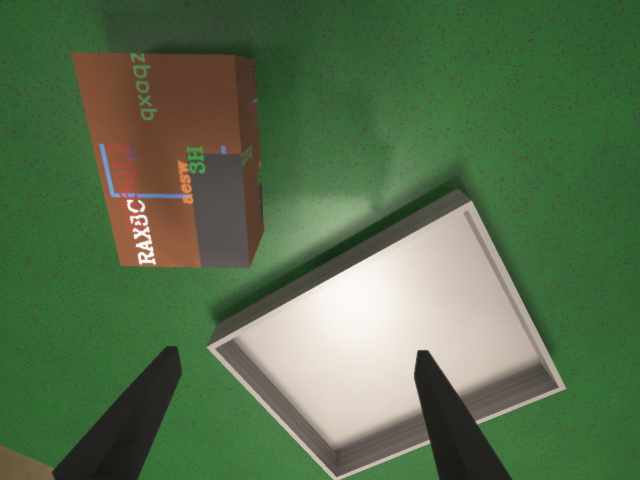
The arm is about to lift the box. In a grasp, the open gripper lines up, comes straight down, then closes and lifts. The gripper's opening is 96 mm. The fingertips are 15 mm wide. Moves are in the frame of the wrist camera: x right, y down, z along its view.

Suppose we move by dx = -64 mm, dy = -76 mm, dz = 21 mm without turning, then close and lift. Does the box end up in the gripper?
No

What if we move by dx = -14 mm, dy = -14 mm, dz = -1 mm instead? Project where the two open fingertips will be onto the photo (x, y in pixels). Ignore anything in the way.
(143, 325) and (380, 328)

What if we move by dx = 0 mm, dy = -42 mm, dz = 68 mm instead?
(223, 251) and (385, 253)

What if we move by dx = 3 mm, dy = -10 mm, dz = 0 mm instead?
(187, 335) and (423, 339)

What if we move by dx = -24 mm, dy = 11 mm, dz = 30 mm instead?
(153, 362) and (349, 365)

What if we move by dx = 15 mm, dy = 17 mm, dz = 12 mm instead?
(223, 389) and (441, 393)

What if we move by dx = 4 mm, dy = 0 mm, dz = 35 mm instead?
(214, 336) and (405, 339)

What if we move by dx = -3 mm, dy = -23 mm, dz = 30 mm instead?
(196, 292) and (393, 295)
